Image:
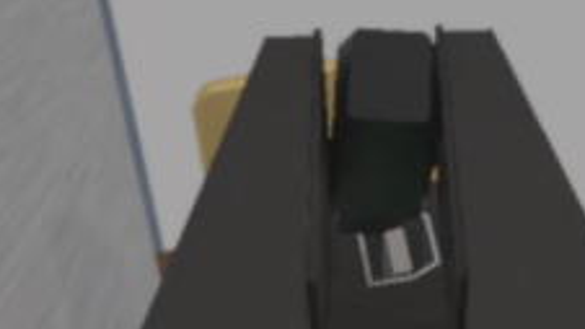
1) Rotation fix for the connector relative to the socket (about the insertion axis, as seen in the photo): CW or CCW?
CCW

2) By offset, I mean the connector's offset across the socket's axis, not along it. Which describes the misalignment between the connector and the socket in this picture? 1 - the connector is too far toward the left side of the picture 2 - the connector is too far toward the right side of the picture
1

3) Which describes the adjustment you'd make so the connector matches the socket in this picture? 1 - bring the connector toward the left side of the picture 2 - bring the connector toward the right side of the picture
2

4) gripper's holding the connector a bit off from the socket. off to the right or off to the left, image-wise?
to the left

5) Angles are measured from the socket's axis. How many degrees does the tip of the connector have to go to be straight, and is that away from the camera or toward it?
11°, toward the camera

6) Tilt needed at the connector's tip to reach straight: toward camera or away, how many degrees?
Toward, 11°

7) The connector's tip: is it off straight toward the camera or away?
Away, by 11°.

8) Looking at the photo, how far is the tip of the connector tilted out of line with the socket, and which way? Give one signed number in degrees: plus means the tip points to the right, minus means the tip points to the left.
-3°

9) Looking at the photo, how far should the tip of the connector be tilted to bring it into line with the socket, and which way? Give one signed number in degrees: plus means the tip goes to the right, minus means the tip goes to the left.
3°
